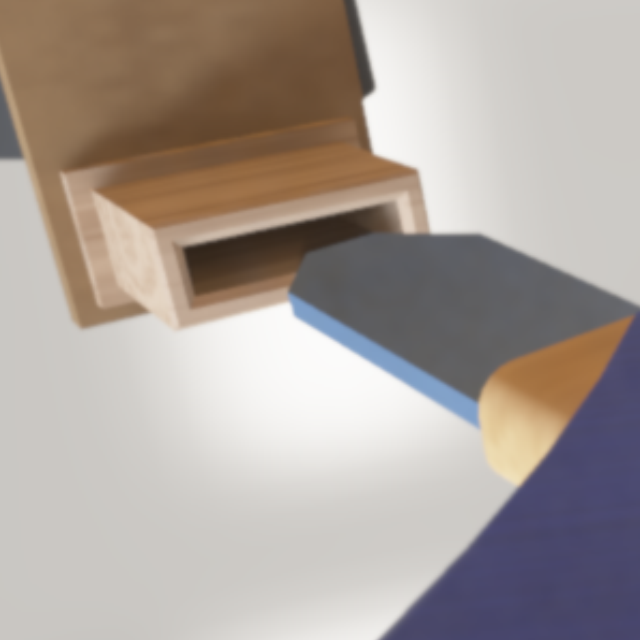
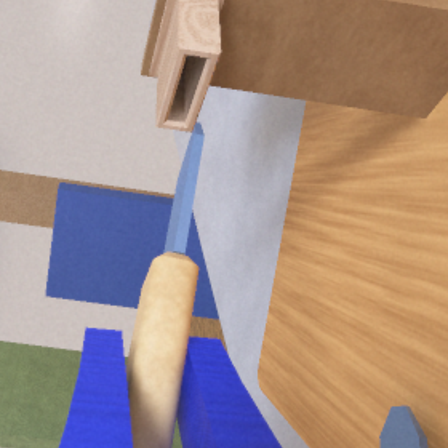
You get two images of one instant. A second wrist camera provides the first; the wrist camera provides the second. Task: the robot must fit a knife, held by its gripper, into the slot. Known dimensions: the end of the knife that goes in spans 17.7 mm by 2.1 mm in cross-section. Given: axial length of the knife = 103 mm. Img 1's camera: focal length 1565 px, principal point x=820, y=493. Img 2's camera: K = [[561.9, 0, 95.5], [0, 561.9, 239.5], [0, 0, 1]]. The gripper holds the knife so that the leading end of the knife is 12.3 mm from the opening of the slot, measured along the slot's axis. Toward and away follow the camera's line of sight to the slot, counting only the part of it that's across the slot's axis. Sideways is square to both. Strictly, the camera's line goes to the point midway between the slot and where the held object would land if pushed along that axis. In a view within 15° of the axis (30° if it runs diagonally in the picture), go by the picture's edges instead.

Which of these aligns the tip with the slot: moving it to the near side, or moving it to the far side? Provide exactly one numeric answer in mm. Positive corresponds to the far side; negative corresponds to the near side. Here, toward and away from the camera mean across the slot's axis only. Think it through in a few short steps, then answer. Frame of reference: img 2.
Img 2: tip at x=195, y=131, slot at x=185, y=93
Img 1: tip at x=342, y=248, slot at x=301, y=248
Let g be the gap along the axis, d the offset away from img 2's camera, and s the offset to the right in img 2
s ≈ 2.0 mm
In img 2 it looks 8.5 mm out along the axis: 0.65 g + 0.76 d - 0.01 s = 8.5
In img 1 it looks -1.6 mm across the axis (down is positive): -0.83 d - 0.56 s = -1.6
Solving: g = 12.4 mm, d = 0.6 mm
So: -0.6
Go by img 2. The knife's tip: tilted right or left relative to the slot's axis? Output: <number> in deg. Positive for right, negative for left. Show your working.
Tip at x=195, y=131
50 mm back along its center line: x=158, y=336
If it were straight, that would be at x=198, y=329
The difference has a component of 40.5 px left
At about 5.47 px/mm, that's 40.5 / 5.47 = 7.4 mm
Its rear end leans asin(7.4 / 50) = 9° that way, so its tip points right
So: 9
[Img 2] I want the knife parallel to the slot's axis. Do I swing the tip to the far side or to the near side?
Far side
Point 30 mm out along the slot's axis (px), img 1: x=424, y=313
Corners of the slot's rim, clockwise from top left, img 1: x=184, y=248, x=400, y=200, x=410, y=248, x=197, y=298
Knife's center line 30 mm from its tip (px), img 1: x=539, y=351
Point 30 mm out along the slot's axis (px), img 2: x=186, y=189
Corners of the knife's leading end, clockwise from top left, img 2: x=195, y=121, x=200, y=122, x=194, y=140, x=189, y=139
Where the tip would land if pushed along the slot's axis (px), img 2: x=194, y=95
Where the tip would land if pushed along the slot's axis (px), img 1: x=297, y=226
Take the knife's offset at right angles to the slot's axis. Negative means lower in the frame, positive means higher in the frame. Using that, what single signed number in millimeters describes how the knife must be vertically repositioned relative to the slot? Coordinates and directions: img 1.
-1.6 mm
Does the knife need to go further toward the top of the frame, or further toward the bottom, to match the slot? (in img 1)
Further toward the bottom
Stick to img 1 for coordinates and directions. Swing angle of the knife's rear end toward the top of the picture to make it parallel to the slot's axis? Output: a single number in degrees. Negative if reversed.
0
